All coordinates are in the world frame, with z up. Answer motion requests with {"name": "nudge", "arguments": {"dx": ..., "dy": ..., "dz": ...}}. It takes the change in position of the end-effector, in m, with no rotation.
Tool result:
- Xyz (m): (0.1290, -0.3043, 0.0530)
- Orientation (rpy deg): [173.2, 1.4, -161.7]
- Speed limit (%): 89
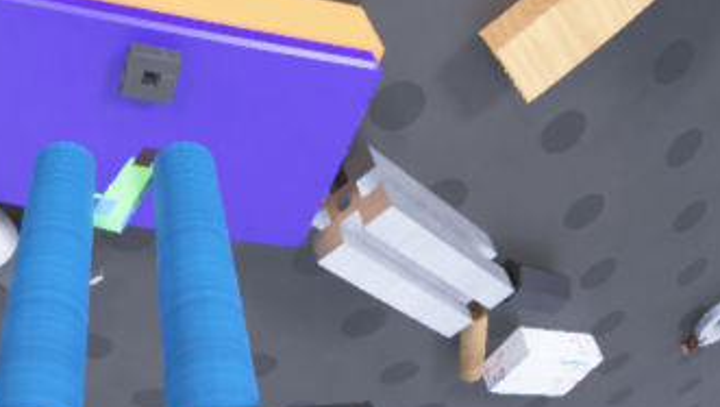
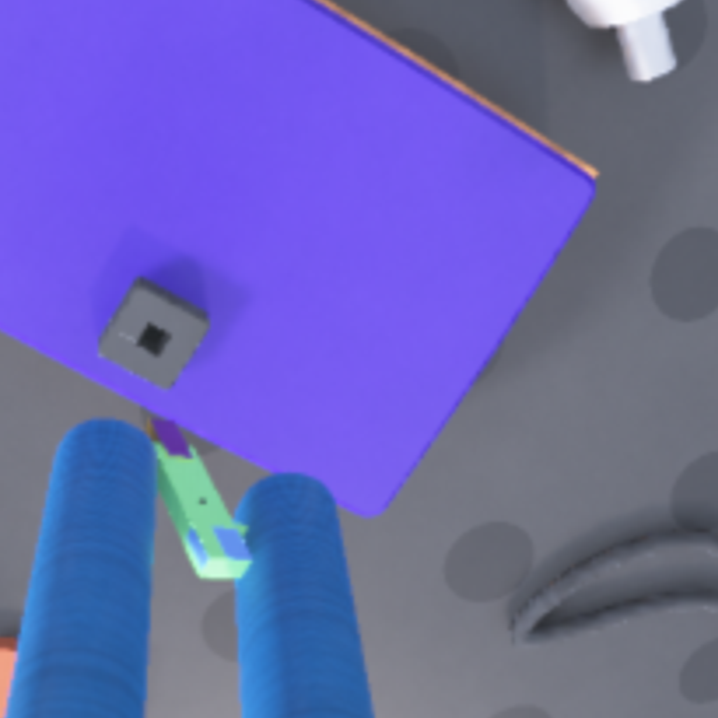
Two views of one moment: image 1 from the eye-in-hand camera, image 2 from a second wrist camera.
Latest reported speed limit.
89%
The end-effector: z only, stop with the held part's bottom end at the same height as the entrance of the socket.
{"name": "nudge", "arguments": {"dx": 0.0000, "dy": 0.0000, "dz": -0.0299}}
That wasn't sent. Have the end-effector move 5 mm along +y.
{"name": "nudge", "arguments": {"dx": 0.0000, "dy": 0.0050, "dz": 0.0000}}
